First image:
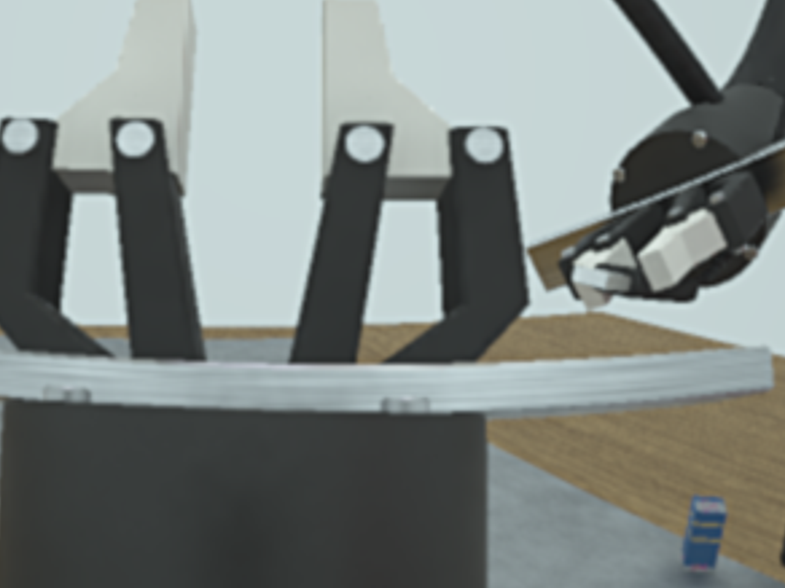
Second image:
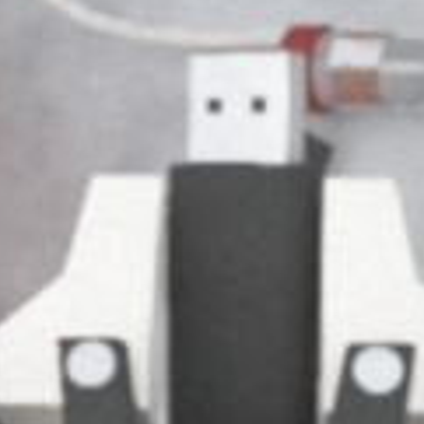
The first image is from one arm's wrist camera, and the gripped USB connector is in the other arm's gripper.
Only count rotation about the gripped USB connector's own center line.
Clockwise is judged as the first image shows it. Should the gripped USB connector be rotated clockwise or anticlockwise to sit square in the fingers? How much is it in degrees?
26 deg anticlockwise

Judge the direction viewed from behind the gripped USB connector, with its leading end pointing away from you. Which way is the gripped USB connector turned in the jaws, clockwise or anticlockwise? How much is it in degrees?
26 deg anticlockwise
